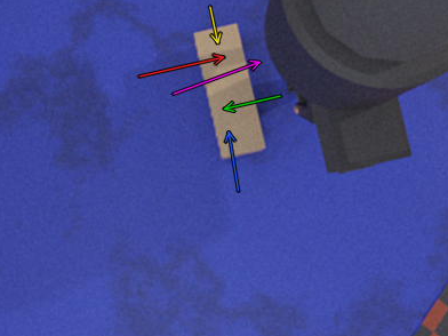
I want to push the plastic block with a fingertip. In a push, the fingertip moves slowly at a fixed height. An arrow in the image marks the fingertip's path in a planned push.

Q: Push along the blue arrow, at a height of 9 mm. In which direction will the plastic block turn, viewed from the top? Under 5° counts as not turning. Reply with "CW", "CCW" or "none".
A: none
